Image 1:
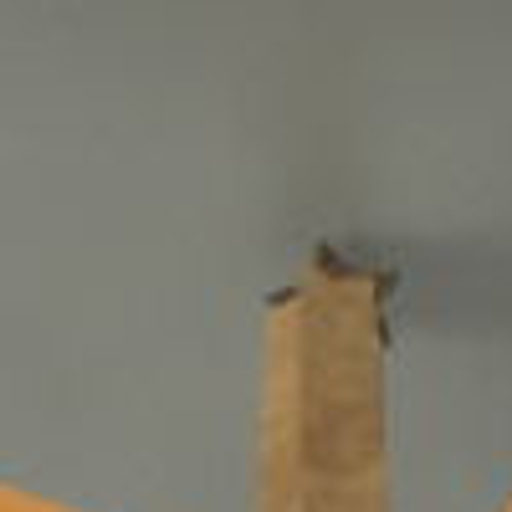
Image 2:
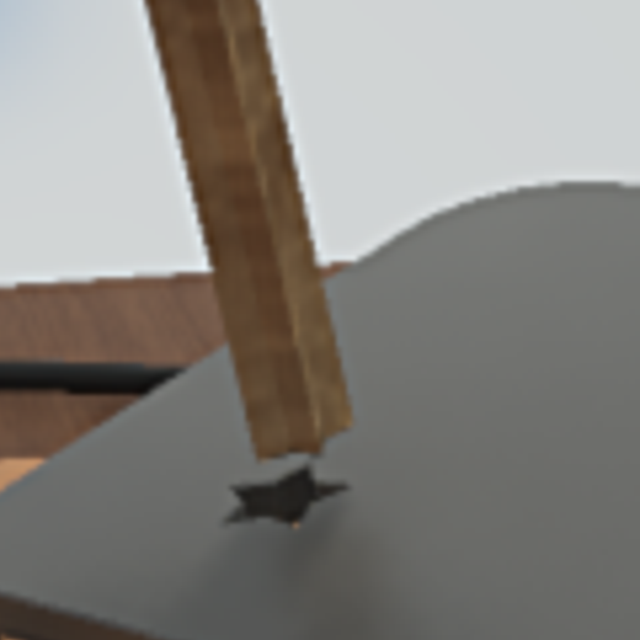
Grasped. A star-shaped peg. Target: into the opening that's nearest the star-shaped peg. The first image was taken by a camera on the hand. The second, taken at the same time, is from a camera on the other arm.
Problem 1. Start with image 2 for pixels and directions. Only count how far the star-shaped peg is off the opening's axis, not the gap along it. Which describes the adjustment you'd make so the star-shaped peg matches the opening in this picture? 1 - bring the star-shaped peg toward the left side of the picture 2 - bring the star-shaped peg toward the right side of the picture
1

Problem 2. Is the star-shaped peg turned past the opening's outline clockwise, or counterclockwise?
counterclockwise

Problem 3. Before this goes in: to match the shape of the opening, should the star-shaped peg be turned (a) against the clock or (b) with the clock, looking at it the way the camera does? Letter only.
b

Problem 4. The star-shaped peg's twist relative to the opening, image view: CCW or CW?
CCW
